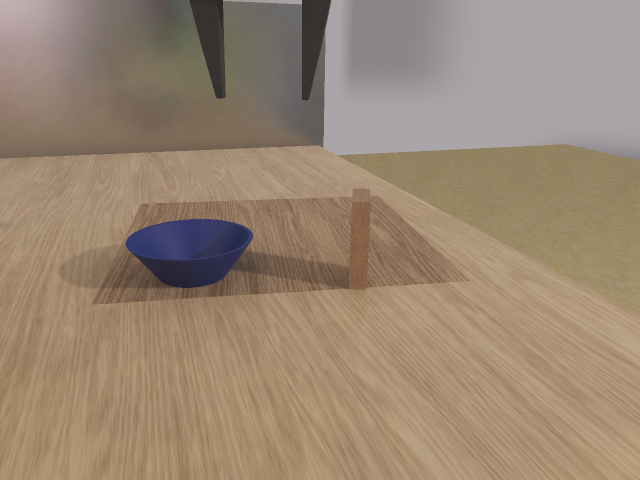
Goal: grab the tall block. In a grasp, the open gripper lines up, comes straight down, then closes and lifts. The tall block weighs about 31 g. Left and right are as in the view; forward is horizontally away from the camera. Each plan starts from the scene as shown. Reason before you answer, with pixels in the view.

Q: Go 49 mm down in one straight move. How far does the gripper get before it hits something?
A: Path of the gripper's tip: (263, 98) to (264, 159)
Height above the table: 154 mm to 104 mm
Nothing is in the way.
Answer: All the way

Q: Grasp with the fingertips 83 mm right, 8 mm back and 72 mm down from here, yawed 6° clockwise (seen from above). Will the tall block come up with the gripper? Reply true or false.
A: Open fingertips: (325, 187) and (401, 191)
Their height above the table: 81 mm
Way in: clear.
Between the pads: nothing. They close 4 mm short of it.
Answer: false

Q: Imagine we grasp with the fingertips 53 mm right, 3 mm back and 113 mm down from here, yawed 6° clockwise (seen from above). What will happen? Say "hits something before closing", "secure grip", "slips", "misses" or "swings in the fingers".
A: Open fingertips: (290, 230) and (362, 235)
Their height above the table: 40 mm
Way in: a finger hits the tall block at (364, 193).
Answer: hits something before closing

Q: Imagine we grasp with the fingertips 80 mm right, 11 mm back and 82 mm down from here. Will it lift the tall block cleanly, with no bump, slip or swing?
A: Open fingertips: (321, 200) and (397, 202)
Their height above the table: 72 mm
Way in: clear.
The fingers overlap it by 5 mm from their tips.
Width at the pads: 15 mm
Once gripped, the pads press on it head-on.
Weight: about 31 g
Center of mass: (359, 238), 1 mm horizontally from the middle of where it's gripped
The pads can hold that.
Answer: Yes.

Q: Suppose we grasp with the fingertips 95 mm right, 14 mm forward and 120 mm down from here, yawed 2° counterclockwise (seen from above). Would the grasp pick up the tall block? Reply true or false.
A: Open fingertips: (336, 234) and (406, 235)
Their height above the table: 33 mm
Way in: clear.
The fingers overlap it by 44 mm from their tips.
Width at the pads: 20 mm
Once gripped, the pads press on it about 5° from head-on.
Weight: about 31 g
Center of mass: (359, 238), 21 mm horizontally from the middle of where it's gripped
The pads can hold that.
Answer: true

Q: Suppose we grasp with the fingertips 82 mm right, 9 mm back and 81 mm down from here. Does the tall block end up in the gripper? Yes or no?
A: Open fingertips: (323, 199) and (399, 201)
Their height above the table: 72 mm
Way in: clear.
The fingers overlap it by 5 mm from their tips.
Width at the pads: 15 mm
Once gripped, the pads press on it head-on.
Weight: about 31 g
Center of mass: (359, 238), 1 mm horizontally from the middle of where it's gripped
The pads can hold that.
Answer: Yes

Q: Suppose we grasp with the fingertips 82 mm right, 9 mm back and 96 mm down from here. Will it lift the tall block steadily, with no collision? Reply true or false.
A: Open fingertips: (322, 215) and (397, 217)
Their height above the table: 58 mm
Way in: clear.
The fingers overlap it by 19 mm from their tips.
Width at the pads: 15 mm
Once gripped, the pads press on it head-on.
Weight: about 31 g
Center of mass: (359, 238), 0 mm horizontally from the middle of where it's gripped
The pads can hold that.
Answer: true

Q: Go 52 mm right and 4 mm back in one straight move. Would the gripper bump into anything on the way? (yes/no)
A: Path of the gripper's tip: (263, 98) to (327, 100)
Height above the table: 154 mm to 154 mm
Nothing is in the way.
Answer: no
